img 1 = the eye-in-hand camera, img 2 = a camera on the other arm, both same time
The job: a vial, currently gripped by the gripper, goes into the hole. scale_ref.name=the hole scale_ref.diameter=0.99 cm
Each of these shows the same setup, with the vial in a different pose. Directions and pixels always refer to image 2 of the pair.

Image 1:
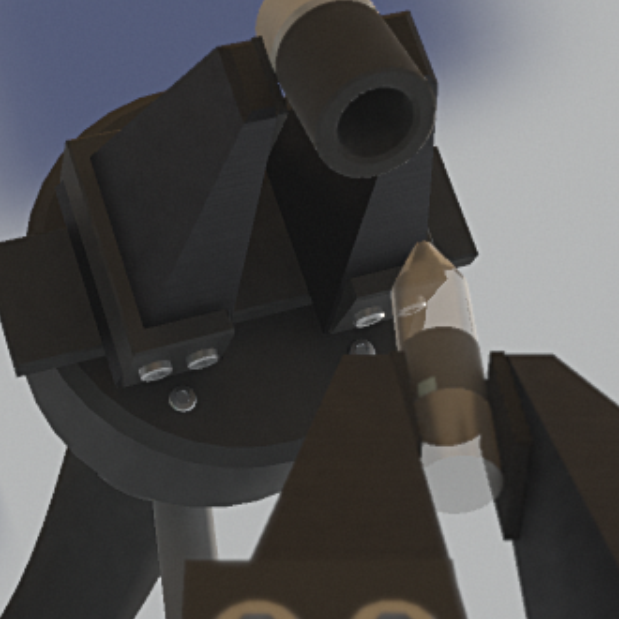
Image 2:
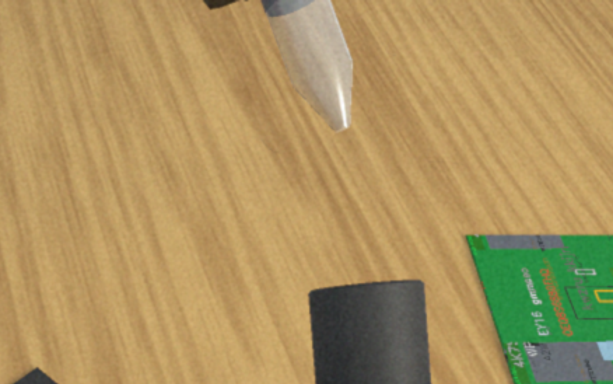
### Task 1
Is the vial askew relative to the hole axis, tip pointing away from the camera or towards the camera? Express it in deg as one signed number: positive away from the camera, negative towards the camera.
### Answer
2
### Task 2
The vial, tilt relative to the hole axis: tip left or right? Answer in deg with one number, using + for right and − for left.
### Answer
16
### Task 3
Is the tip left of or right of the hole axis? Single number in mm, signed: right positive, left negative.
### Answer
-1
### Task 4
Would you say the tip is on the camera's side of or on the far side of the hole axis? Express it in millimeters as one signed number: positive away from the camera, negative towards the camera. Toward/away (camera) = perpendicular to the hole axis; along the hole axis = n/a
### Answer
-3
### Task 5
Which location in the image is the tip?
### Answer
(342, 129)
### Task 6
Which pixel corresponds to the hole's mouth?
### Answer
(365, 285)
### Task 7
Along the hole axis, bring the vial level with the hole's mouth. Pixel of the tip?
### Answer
(354, 285)
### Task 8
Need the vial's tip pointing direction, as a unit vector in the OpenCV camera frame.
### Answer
[0.36, 0.93, 0.08]

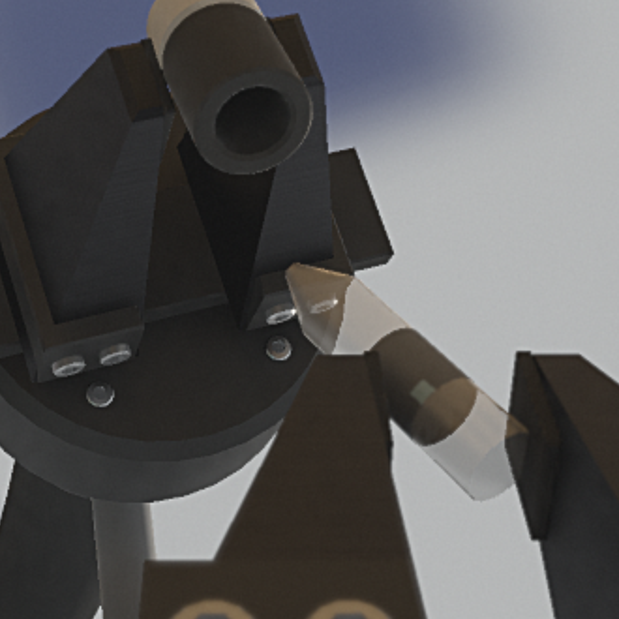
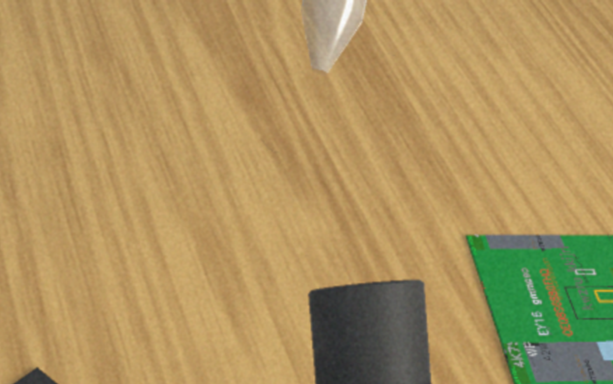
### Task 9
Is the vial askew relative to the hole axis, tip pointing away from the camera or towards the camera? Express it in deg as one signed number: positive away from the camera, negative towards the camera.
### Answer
-3
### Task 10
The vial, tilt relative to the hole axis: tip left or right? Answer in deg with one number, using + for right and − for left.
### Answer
-17
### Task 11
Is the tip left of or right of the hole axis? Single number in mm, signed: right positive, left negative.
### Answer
-4
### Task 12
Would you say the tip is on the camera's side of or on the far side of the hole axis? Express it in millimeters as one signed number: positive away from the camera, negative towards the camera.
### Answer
-1
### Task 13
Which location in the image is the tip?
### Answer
(319, 72)
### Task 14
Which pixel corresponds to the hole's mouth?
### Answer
(365, 285)
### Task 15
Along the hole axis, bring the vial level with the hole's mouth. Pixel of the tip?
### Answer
(336, 288)
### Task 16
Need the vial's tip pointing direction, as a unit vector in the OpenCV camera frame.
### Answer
[-0.21, 0.98, 0.07]

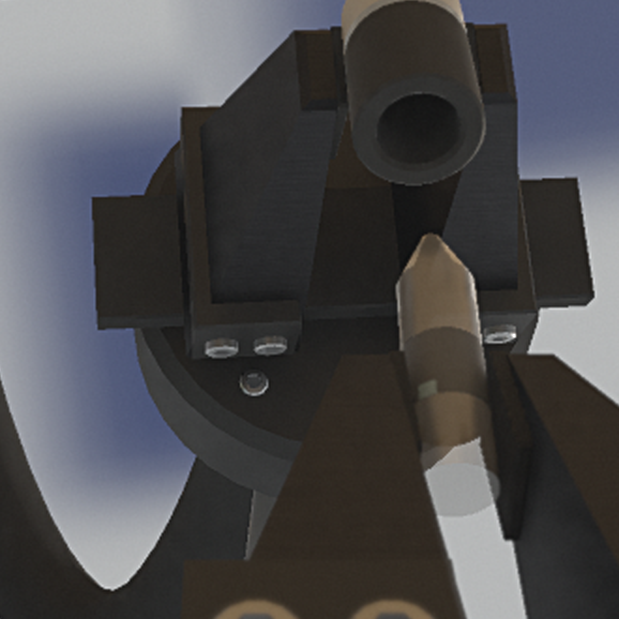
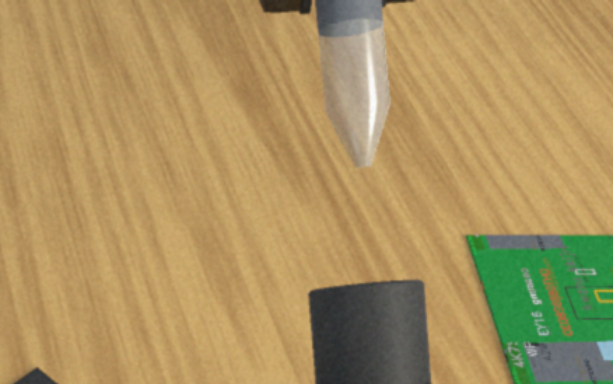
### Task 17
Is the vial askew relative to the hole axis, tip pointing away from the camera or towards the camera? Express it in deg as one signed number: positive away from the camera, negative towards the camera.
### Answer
3
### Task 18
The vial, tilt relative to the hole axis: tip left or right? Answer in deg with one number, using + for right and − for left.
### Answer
1
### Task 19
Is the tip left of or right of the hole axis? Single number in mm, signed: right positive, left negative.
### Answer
1
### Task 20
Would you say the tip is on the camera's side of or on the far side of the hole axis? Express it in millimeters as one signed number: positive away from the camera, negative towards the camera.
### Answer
-4
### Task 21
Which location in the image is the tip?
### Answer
(363, 167)
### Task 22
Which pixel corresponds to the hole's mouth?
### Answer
(365, 285)
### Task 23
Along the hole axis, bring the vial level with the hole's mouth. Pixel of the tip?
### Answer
(371, 283)
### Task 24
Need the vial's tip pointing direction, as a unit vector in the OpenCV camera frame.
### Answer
[0.11, 0.98, 0.14]

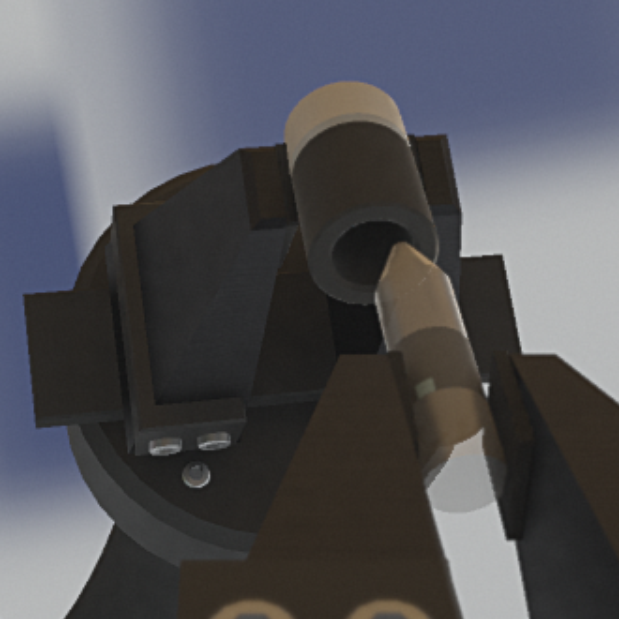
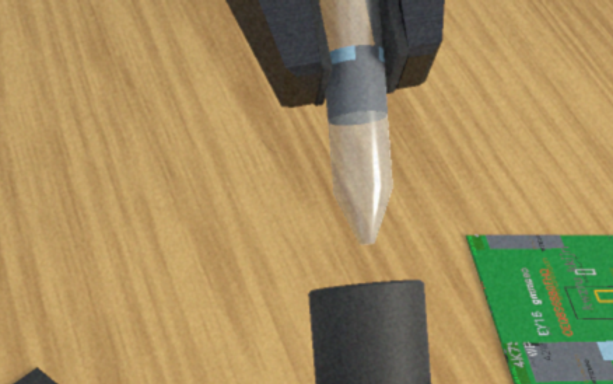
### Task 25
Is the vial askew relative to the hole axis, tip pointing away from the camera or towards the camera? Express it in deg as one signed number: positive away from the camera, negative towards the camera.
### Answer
0
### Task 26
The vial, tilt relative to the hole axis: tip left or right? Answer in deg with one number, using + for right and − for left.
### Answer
0
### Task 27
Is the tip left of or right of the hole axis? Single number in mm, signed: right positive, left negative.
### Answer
1
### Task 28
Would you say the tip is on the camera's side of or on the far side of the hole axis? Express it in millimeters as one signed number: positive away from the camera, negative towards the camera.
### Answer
6
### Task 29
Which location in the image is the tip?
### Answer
(367, 244)
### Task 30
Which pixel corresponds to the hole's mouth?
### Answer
(365, 285)
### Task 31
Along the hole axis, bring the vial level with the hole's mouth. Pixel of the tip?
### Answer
(370, 287)
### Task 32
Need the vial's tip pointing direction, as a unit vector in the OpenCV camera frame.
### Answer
[0.09, 0.99, 0.08]

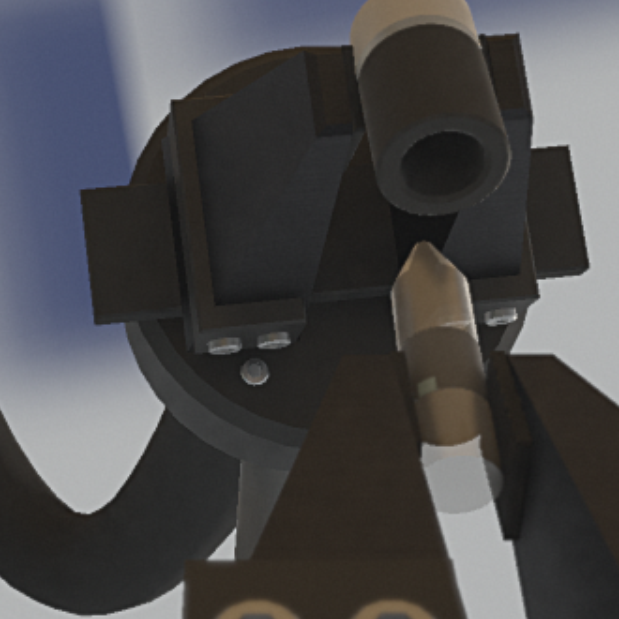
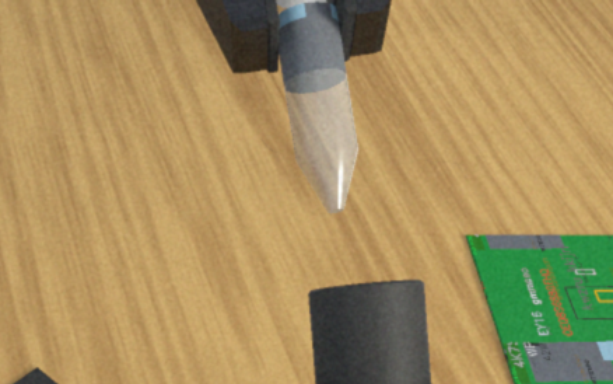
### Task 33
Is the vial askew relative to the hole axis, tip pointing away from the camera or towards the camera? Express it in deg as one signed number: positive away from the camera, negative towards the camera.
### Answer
-5
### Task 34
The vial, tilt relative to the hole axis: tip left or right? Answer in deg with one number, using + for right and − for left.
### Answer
5
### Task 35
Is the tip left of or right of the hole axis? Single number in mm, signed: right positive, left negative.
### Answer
-3
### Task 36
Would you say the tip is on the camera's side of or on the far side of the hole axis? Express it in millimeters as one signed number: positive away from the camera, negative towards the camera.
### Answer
-3
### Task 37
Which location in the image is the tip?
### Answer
(335, 211)
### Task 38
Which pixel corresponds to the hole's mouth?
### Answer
(365, 285)
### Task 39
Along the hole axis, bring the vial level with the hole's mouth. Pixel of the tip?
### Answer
(341, 286)
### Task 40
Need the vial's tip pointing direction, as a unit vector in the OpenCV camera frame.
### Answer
[0.15, 0.99, -0.02]
